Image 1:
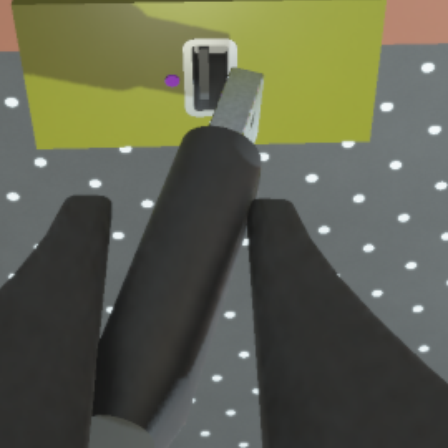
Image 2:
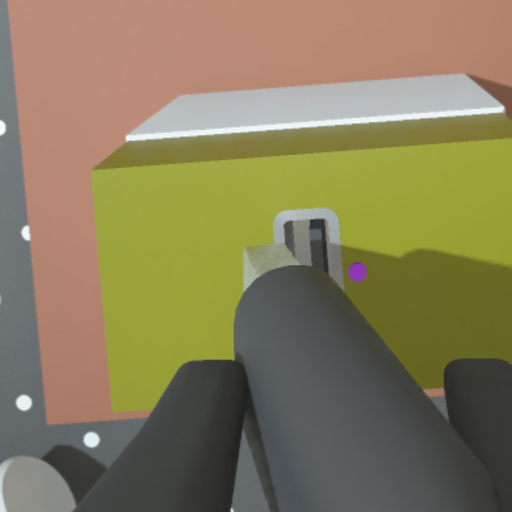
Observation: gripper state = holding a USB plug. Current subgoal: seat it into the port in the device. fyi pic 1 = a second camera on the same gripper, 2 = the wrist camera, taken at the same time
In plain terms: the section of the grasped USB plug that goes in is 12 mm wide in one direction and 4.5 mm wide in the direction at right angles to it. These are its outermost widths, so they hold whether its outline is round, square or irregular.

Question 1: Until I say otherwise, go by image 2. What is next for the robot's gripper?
Tilt the USB plug's tail end 16 degrees to the left and 4 degrees further from the camera, pivoting on its tip. Roll it 4 degrees anticlockwise, as seen from its tail end. Move the USB plug 0.0043 m to the right and 0.0017 m nearer to the camera. Then guide it straight in.
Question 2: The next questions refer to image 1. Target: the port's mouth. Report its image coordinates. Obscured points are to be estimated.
(210, 78)
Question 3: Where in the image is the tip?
(245, 100)
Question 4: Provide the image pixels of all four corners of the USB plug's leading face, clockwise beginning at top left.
(231, 64), (265, 72), (257, 134), (226, 127)
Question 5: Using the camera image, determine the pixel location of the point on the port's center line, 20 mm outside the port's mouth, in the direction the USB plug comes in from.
(211, 191)
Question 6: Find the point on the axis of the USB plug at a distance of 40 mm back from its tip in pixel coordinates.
(149, 364)
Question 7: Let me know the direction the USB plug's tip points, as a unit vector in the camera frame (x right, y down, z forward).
[0.24, -0.61, 0.76]
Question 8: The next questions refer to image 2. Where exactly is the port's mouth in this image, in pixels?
(310, 274)
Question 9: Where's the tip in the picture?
(264, 301)
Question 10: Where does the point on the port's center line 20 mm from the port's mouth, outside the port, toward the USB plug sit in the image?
(300, 360)
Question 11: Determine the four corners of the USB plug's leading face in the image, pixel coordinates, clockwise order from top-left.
(242, 246), (285, 242), (286, 354), (244, 360)
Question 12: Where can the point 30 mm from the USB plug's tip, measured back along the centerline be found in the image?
(346, 457)
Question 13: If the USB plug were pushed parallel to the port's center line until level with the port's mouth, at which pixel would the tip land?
(269, 283)
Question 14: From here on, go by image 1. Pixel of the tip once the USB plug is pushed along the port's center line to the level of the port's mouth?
(243, 75)
